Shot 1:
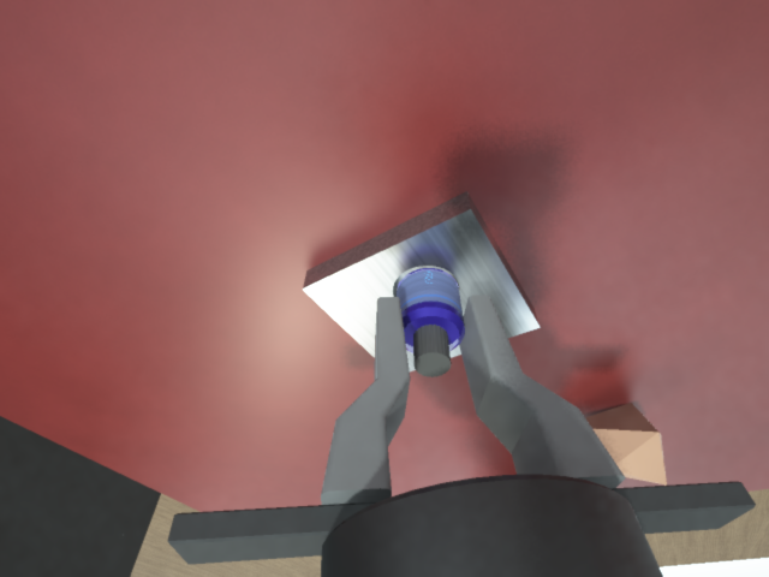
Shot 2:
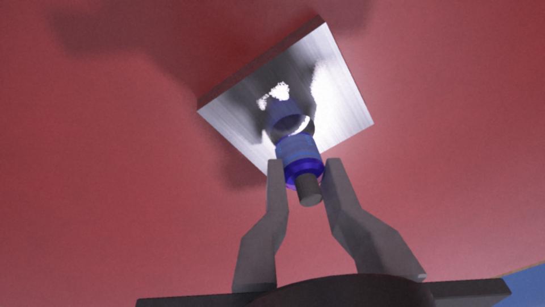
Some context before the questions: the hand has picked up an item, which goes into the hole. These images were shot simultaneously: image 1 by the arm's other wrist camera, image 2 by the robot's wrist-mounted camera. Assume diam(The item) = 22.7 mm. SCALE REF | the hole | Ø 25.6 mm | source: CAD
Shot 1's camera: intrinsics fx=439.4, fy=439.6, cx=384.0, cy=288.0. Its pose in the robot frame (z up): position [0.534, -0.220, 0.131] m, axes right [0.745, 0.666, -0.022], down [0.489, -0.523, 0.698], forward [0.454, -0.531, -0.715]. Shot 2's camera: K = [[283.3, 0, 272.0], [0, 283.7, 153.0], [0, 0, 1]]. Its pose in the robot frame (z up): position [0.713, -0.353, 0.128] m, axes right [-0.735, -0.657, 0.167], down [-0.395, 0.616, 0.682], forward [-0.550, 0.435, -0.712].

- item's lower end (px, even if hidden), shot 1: (427, 289)
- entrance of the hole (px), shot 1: (425, 290)
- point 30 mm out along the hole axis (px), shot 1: (429, 353)
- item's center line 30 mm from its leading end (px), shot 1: (431, 348)
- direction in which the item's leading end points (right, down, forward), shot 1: [0.03, -0.63, 0.78]
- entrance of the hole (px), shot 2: (292, 133)
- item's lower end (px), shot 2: (294, 144)
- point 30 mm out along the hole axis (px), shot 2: (306, 172)
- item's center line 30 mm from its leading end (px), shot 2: (307, 188)
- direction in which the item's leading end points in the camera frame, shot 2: [-0.18, -0.74, 0.64]
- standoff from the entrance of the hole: 4.0 mm
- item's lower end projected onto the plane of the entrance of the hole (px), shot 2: (292, 139)
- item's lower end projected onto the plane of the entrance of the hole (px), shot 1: (426, 281)
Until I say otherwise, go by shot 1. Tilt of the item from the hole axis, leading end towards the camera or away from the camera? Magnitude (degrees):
away, 5°
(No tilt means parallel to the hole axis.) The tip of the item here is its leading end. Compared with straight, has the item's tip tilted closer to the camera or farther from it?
Farther from the camera.
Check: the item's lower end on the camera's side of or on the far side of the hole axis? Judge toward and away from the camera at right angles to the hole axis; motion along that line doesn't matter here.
camera's side
